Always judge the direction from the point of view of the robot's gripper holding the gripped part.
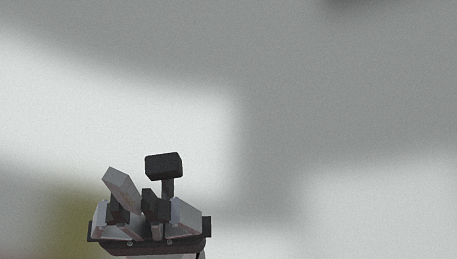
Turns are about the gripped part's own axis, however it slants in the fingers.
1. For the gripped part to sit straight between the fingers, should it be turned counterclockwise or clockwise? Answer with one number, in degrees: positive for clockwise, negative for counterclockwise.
27
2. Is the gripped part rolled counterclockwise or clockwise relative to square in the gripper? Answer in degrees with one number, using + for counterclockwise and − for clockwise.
27
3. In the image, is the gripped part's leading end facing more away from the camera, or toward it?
Toward
